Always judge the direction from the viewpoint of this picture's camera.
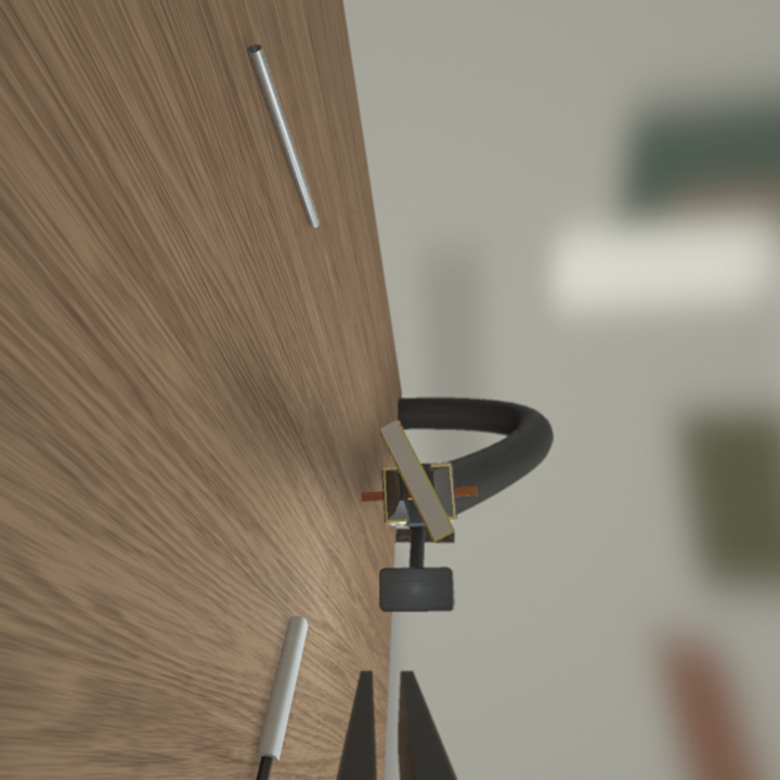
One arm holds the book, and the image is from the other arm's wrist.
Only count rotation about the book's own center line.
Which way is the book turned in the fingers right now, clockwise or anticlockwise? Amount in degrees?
23 degrees anticlockwise
